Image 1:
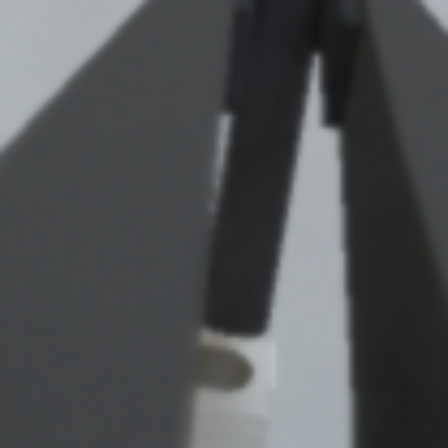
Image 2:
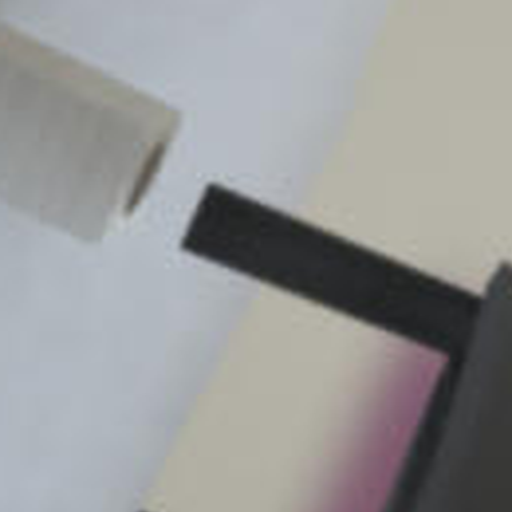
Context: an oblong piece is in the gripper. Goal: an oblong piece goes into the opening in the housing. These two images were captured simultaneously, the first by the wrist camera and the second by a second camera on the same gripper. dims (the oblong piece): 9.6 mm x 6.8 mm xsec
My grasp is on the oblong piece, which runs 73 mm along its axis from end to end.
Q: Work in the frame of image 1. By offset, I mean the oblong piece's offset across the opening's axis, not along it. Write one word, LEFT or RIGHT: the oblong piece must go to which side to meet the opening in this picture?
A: LEFT

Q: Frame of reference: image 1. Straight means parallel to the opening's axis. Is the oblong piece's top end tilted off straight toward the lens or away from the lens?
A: Away from the lens, 10 degrees.

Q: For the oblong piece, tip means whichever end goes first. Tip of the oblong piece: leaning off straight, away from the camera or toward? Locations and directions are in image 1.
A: Toward

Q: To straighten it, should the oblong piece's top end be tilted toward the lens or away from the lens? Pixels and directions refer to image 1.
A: Toward the lens, 10 degrees.
